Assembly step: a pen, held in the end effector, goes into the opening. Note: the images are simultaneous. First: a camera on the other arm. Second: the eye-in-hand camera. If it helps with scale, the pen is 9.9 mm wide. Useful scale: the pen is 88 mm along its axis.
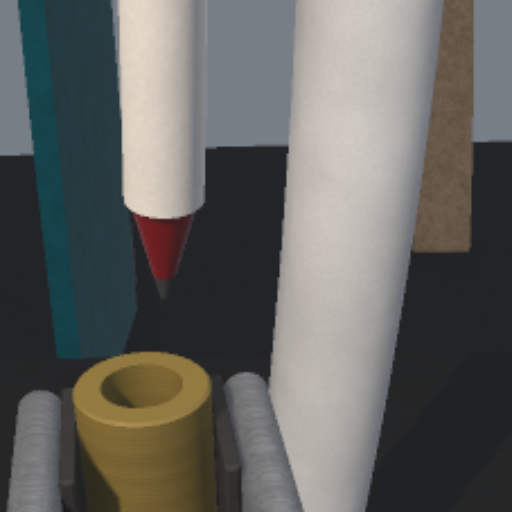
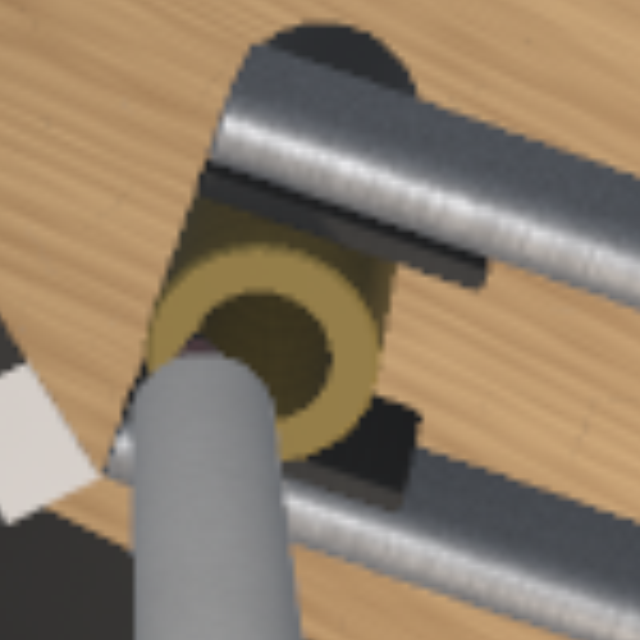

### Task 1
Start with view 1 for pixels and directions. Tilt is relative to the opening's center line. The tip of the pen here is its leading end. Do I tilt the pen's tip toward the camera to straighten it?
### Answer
Yes.

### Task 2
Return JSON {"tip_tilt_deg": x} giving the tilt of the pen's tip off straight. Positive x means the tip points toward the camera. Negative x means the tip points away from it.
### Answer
{"tip_tilt_deg": -8}

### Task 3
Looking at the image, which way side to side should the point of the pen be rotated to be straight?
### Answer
Right

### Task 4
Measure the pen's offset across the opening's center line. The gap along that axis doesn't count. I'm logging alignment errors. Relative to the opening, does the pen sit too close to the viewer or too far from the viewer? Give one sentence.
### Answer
It sits too far from the viewer.

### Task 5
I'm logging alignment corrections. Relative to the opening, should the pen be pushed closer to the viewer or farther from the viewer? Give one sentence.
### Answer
It should be pushed closer to the viewer.

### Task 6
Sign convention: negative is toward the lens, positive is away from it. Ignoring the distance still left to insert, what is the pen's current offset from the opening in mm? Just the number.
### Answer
5.3

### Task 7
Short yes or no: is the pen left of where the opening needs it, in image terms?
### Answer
No
